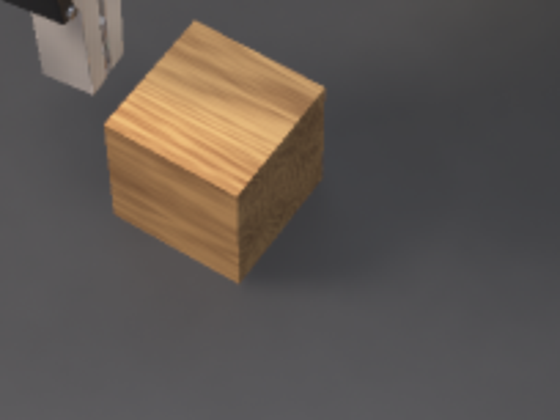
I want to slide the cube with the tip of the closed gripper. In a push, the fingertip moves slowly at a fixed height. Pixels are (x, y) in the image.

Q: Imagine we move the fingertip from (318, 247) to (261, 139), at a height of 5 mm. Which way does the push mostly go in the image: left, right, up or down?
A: up

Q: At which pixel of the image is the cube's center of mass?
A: (216, 152)

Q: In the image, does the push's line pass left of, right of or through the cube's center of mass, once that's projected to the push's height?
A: Right of it

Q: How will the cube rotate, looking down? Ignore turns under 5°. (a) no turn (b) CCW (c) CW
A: b
